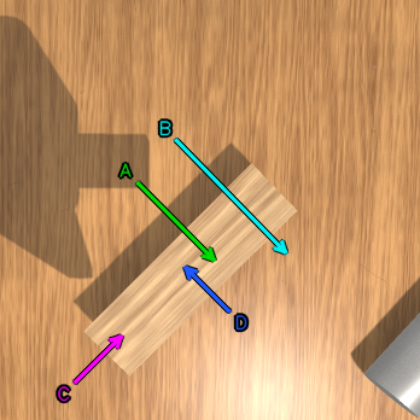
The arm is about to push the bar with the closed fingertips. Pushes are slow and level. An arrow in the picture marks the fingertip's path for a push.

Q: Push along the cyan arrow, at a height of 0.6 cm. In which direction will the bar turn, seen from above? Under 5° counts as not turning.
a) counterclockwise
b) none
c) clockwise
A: c
